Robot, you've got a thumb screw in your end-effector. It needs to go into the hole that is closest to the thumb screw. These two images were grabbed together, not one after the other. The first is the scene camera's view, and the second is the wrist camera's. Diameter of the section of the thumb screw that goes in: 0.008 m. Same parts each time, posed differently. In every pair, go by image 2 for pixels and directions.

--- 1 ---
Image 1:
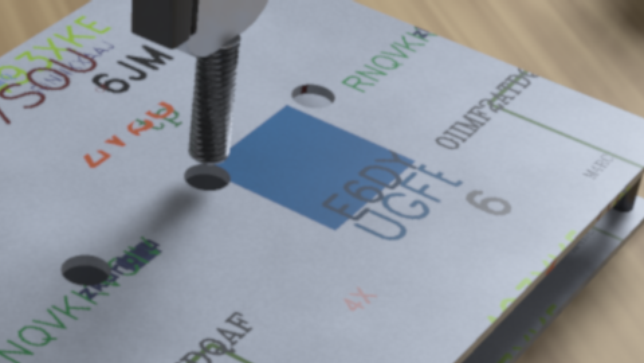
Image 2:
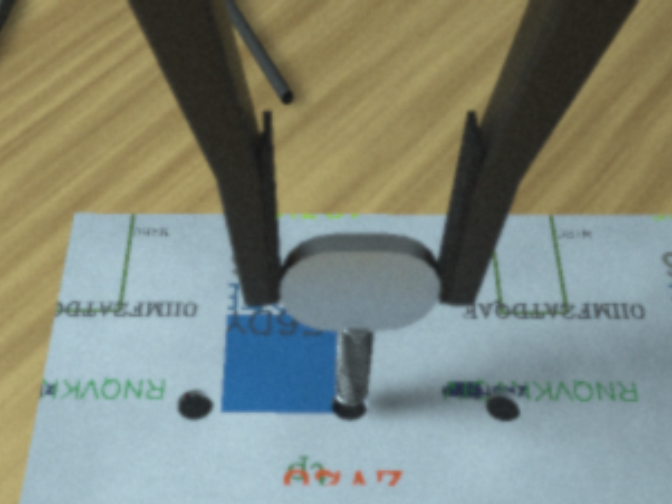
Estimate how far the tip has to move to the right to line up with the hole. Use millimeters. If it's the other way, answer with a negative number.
-0.3
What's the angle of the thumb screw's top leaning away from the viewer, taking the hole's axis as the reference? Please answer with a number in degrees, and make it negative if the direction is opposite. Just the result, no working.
0
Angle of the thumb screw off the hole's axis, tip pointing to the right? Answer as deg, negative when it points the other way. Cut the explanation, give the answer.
0
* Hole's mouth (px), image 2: [349, 405]

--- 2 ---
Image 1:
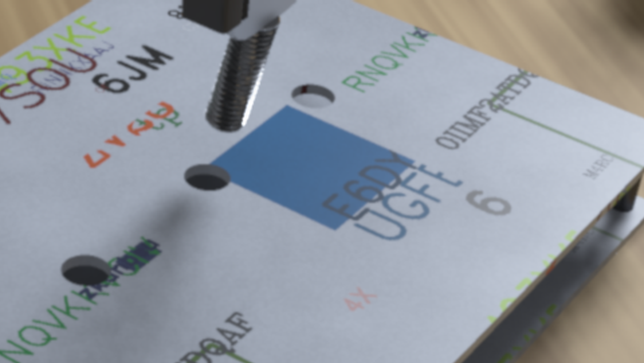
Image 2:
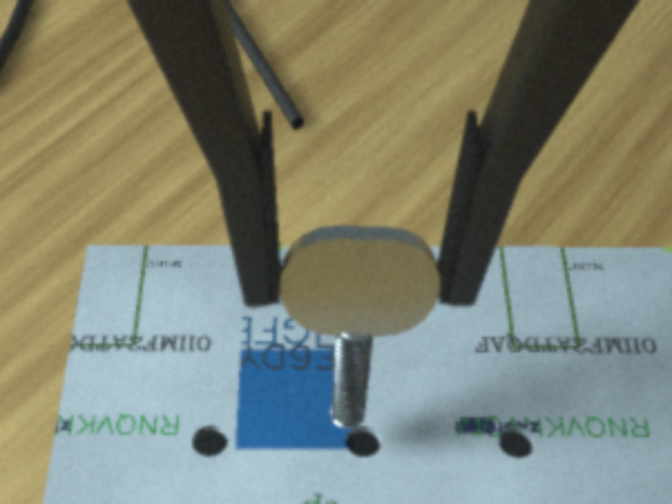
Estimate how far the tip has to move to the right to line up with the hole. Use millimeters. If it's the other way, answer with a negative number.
4.2
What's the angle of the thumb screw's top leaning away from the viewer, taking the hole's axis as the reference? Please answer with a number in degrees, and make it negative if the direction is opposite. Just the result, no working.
13
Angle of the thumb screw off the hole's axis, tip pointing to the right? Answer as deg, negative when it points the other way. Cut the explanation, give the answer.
0
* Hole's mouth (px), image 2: [363, 441]

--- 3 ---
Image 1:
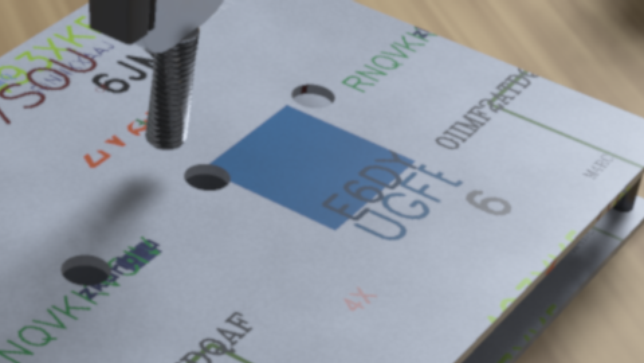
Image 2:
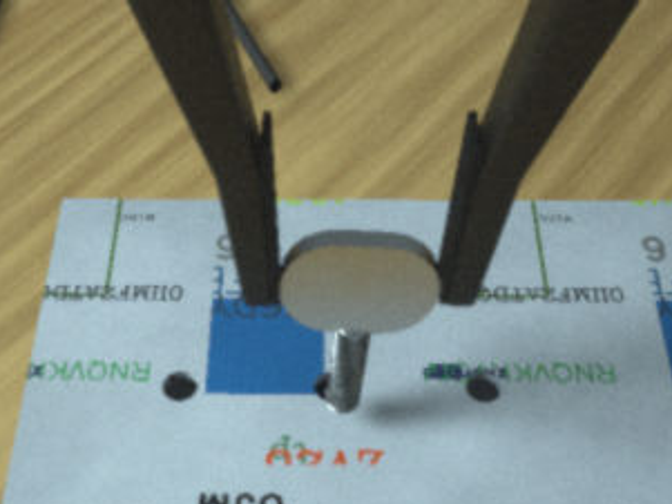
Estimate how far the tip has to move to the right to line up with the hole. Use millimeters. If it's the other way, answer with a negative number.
-2.8
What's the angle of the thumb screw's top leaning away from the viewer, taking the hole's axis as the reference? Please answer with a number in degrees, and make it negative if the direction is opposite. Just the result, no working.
5
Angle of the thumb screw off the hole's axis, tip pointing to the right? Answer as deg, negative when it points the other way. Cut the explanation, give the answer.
-3
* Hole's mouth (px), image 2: [331, 386]

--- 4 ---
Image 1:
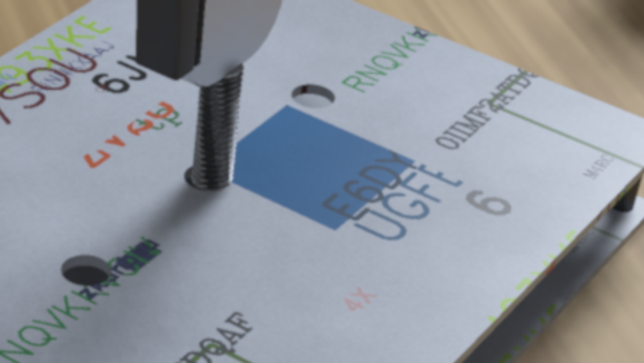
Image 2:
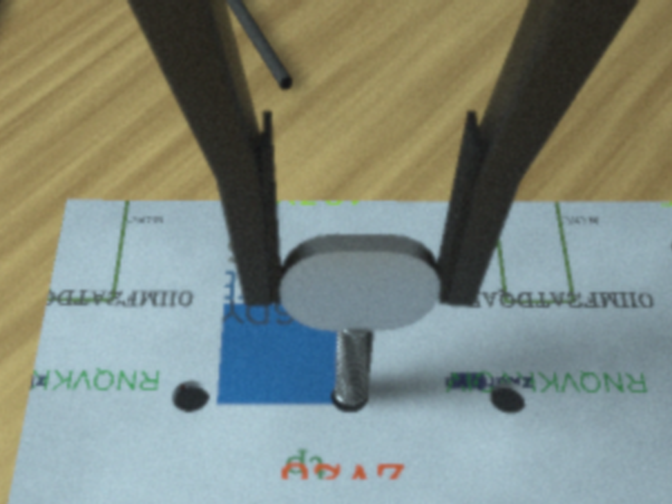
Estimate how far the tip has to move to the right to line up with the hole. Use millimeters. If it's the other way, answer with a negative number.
-0.3
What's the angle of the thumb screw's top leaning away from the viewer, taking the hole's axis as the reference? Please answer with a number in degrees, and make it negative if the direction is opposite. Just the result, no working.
0
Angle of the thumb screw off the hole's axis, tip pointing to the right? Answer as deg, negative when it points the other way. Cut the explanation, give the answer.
0
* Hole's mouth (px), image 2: [349, 396]

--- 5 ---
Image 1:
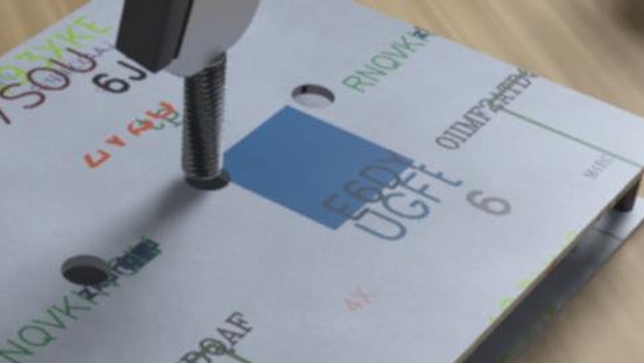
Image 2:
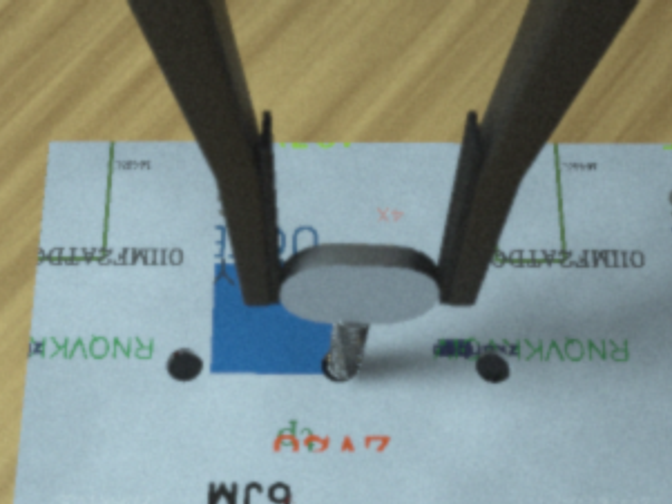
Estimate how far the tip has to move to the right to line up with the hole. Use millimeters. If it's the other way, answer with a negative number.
-1.0
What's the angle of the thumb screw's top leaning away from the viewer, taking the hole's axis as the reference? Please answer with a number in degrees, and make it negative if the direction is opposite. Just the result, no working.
-1
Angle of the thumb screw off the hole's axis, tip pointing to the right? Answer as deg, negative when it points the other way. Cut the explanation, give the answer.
-3
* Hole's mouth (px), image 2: [339, 365]

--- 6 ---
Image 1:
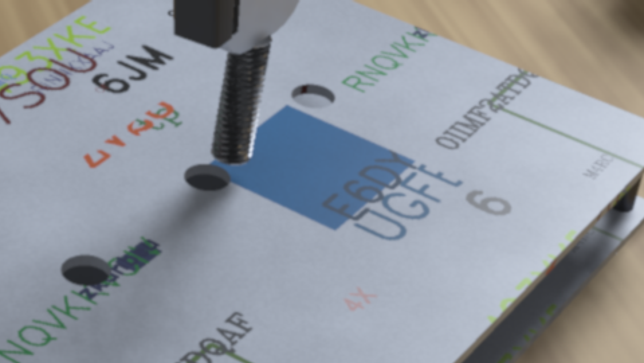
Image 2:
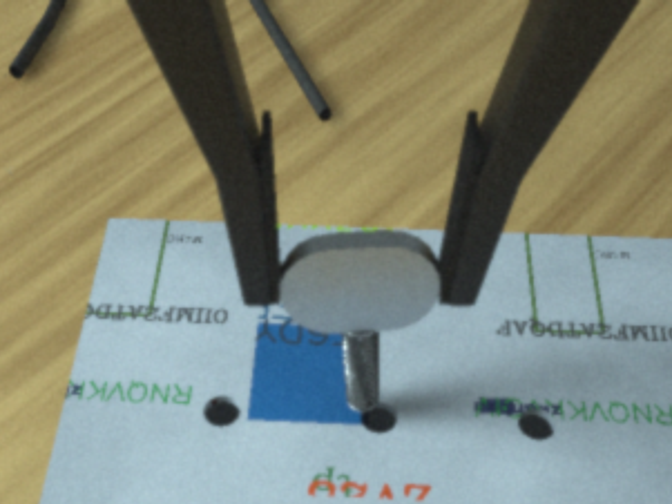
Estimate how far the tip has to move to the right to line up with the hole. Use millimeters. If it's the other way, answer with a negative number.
4.2
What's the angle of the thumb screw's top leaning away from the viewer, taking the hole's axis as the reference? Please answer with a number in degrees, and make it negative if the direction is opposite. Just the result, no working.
1
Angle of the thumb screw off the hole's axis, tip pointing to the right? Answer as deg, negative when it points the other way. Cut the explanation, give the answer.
5
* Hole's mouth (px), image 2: [378, 417]
